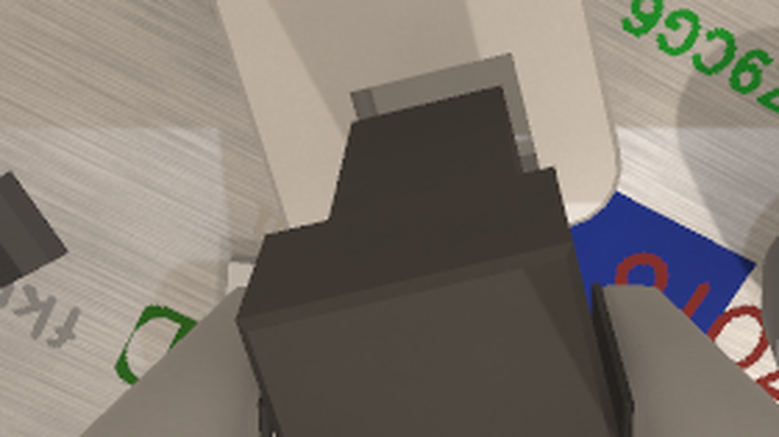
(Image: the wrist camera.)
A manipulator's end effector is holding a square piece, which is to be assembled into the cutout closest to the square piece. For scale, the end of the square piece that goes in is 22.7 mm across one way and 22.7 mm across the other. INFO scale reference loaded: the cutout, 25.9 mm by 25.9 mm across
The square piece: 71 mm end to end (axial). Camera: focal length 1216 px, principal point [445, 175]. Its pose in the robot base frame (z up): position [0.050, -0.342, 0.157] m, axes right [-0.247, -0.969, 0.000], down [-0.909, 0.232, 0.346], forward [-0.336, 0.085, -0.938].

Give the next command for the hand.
It's lined up and straight, so slide it straight in.
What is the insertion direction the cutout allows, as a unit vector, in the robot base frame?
[0.00, 0.00, -1.00]
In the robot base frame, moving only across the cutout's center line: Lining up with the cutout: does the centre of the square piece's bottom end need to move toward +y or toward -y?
-y
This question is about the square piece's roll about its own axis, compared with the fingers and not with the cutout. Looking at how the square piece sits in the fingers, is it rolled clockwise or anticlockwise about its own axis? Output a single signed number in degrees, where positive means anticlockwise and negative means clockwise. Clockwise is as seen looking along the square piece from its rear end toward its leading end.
+14
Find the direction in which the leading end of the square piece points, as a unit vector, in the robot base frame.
[0.00, 0.00, -1.00]
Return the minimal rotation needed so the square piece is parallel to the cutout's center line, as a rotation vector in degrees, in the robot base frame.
[0, 0, 0]
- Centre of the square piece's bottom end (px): [445, 174]
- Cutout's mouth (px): [450, 149]
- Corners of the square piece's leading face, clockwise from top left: [351, 121], [501, 84], [536, 224], [392, 258]
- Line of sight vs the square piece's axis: 20 deg
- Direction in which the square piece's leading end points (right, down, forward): [0.00, -0.35, 0.94]
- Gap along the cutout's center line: 11.3 mm
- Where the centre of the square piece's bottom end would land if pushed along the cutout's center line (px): [445, 149]
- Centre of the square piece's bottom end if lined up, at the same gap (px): [450, 173]
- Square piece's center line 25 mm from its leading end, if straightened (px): [445, 240]
